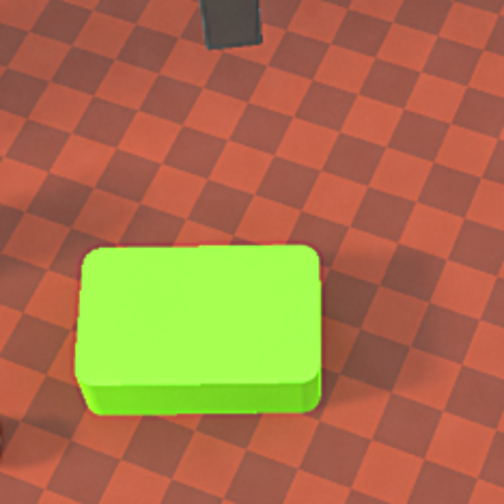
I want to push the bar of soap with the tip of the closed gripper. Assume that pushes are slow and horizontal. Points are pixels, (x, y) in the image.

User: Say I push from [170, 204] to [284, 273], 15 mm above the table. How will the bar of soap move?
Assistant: It slides, and turns clockwise by about 20° (seen from above).
